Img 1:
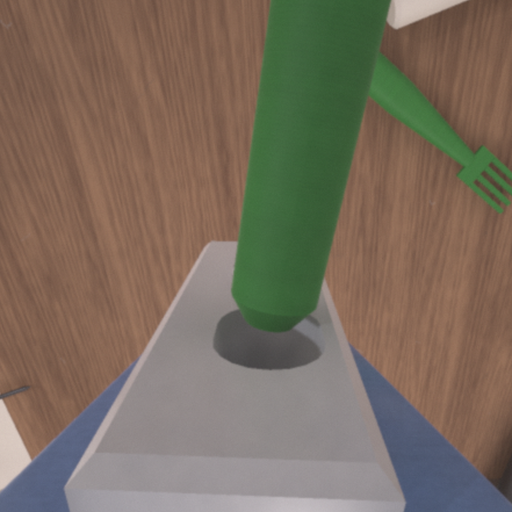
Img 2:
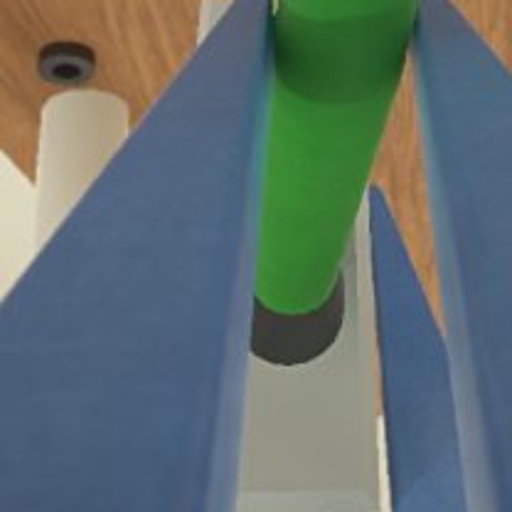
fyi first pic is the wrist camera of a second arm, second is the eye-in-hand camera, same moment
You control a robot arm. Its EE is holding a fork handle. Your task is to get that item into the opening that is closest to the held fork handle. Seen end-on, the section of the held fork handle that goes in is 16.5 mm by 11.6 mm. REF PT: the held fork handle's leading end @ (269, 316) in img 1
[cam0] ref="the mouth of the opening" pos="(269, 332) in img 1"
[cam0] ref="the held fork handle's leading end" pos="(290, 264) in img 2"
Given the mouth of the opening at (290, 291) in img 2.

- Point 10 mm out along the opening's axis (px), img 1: (271, 261)
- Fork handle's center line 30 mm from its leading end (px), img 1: (315, 69)
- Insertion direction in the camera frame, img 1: [-0.01, 0.90, 0.44]
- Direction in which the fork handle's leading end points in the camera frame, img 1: [-0.15, 0.88, 0.45]
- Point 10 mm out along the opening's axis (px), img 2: (285, 260)
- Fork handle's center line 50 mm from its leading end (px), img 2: (335, 52)
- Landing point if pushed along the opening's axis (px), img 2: (290, 267)
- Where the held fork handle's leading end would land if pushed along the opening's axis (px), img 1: (269, 322)

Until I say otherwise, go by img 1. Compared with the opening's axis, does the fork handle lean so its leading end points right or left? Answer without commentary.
Left

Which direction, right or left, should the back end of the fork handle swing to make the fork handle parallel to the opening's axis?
Left

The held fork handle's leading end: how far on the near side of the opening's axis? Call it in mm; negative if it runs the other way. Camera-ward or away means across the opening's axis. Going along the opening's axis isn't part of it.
-3.3

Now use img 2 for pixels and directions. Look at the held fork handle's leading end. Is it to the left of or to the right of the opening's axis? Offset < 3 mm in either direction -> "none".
none
